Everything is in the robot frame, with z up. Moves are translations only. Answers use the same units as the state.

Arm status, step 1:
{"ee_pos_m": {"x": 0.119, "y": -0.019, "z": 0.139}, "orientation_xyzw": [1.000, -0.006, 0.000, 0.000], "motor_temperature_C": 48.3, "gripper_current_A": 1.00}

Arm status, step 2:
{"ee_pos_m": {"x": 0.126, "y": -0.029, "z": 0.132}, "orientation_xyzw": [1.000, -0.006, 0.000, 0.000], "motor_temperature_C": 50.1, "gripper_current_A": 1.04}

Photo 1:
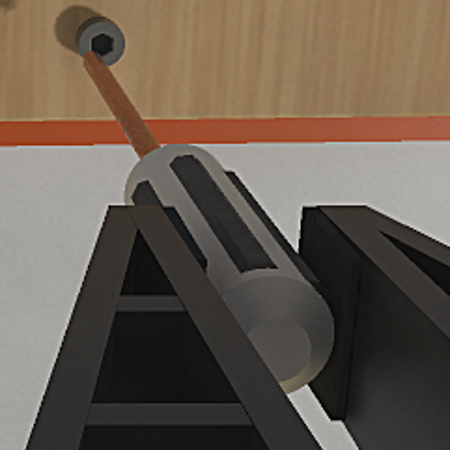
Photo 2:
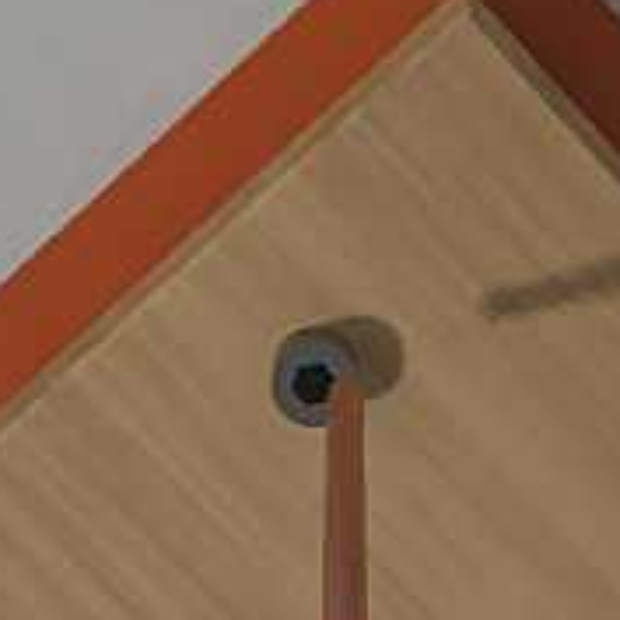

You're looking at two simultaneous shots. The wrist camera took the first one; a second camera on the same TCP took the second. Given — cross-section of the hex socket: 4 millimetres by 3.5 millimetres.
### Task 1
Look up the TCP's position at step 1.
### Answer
{"x": 0.119, "y": -0.019, "z": 0.139}

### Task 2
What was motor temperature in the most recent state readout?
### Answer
50.1 C
